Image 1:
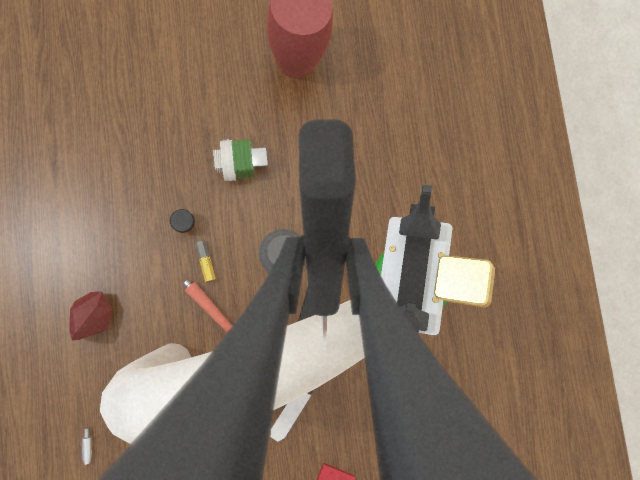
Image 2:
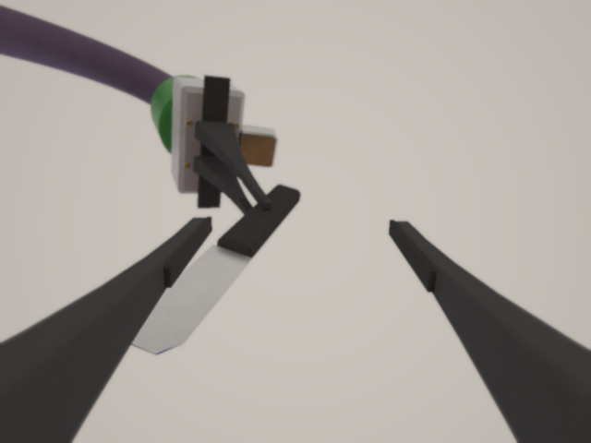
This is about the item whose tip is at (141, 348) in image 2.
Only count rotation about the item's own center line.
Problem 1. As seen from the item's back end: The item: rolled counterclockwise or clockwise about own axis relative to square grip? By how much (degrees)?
3 deg counterclockwise
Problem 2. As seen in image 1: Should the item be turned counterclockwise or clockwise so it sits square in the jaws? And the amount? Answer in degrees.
3 deg clockwise
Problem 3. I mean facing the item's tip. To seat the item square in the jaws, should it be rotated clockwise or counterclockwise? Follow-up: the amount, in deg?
3 deg counterclockwise
